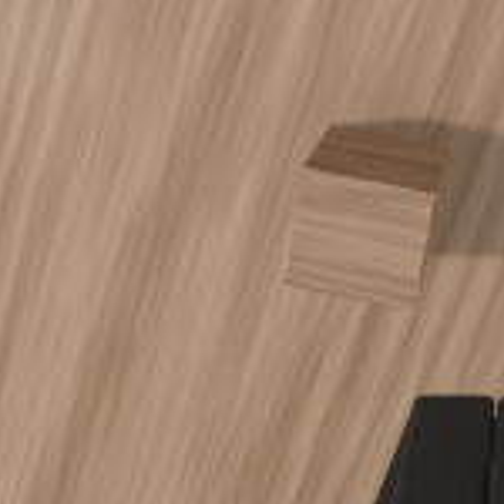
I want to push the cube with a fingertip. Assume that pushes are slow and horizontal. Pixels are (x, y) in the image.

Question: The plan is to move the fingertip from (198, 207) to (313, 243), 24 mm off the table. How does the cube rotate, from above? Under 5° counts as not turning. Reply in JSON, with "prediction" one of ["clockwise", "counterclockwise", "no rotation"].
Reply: {"prediction": "counterclockwise"}
